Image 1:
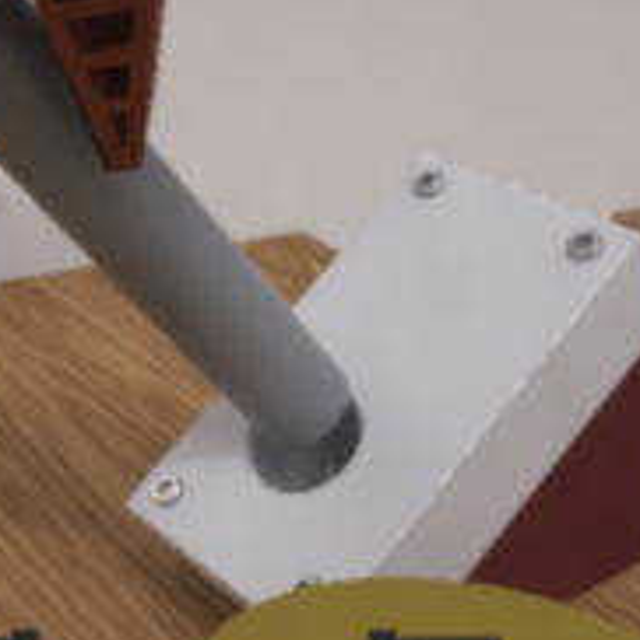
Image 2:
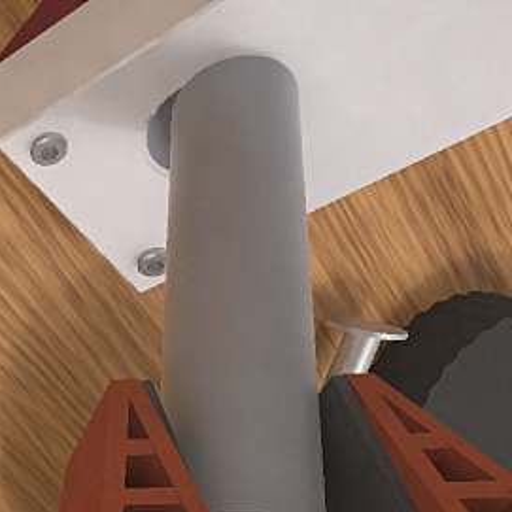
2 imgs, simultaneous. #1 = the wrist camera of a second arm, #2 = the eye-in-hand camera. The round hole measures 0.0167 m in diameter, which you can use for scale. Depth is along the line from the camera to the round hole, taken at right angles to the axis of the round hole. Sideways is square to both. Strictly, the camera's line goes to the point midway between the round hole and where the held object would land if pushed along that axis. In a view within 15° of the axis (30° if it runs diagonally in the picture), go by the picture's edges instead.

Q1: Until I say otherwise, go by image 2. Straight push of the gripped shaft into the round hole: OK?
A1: Not yet. Tilt the gripped shaft's back end 4° right and 4° to the far side, pivoting on its tip. Shift the gripped shaft 2.7 mm left and 4.2 mm to the far side. Then push it straight in.
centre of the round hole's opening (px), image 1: (302, 438)
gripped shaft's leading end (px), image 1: (302, 403)
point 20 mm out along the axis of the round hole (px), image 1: (242, 361)
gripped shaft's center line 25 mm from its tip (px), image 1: (210, 302)
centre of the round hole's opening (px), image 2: (213, 130)
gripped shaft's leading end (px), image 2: (233, 105)
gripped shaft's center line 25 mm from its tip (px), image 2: (234, 222)
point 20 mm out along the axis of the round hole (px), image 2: (226, 227)
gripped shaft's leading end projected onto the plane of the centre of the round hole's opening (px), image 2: (232, 100)
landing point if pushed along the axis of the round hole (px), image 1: (306, 407)
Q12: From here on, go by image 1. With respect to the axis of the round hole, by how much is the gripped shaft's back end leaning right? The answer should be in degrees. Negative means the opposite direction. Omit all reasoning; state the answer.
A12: -4
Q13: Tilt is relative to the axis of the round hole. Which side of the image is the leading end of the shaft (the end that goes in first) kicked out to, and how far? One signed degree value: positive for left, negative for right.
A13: -4°
